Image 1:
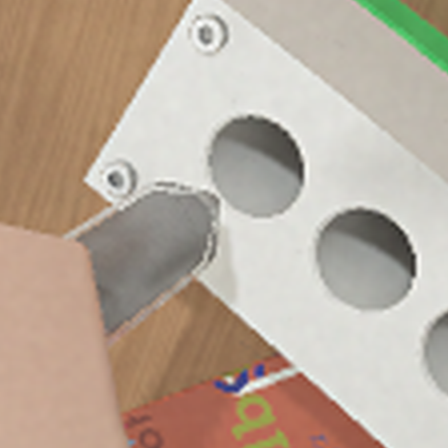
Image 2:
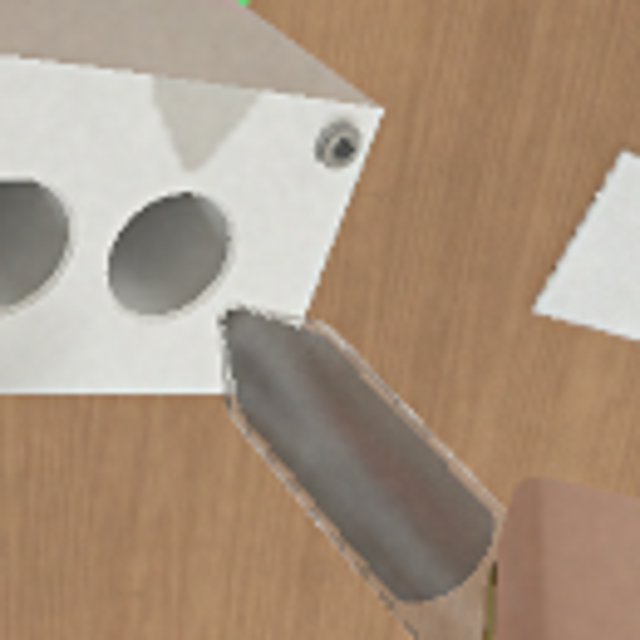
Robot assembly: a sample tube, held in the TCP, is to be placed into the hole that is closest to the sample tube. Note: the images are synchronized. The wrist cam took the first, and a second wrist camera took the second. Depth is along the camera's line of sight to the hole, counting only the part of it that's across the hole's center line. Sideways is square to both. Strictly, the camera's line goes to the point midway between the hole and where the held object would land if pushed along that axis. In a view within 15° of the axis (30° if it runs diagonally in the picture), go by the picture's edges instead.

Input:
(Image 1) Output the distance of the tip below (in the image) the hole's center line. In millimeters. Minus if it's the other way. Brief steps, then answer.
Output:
Tip at (209, 203), hole at (254, 168)
Gap along the axis ≈ 16.3 mm
Pushed straight in, it lands at (255, 175)
Its miss has a component of 6.9 px down in the image
Scale that way ≈ 6.21 px/mm
Offset = 6.9 / 6.21 = 1.1 mm
So: 1.1
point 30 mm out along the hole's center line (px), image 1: (164, 221)
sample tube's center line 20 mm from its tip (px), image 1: (149, 246)
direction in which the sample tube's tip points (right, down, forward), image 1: [0.58, -0.31, 0.76]
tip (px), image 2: (231, 316)
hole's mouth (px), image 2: (172, 258)
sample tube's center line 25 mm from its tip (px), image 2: (335, 434)
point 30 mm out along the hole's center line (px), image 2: (294, 384)
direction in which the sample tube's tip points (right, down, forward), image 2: [-0.57, -0.57, 0.60]
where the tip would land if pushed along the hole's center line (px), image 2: (168, 251)
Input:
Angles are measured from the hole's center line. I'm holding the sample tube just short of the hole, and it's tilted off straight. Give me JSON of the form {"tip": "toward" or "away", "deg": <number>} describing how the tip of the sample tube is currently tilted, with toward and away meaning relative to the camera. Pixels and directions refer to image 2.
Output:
{"tip": "away", "deg": 2}
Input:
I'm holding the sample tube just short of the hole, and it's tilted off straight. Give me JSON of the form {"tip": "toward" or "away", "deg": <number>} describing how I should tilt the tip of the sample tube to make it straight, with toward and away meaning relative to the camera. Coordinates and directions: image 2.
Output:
{"tip": "toward", "deg": 2}
